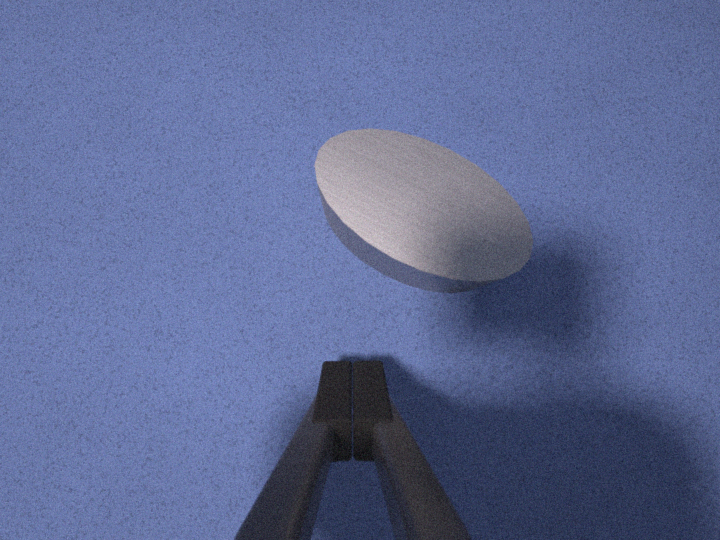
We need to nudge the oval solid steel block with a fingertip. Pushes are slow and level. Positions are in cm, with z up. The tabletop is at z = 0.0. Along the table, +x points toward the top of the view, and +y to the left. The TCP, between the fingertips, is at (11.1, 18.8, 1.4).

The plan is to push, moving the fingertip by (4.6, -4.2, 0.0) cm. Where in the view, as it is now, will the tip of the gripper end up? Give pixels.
(465, 250)

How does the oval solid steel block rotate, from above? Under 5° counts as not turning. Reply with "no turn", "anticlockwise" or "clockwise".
anticlockwise
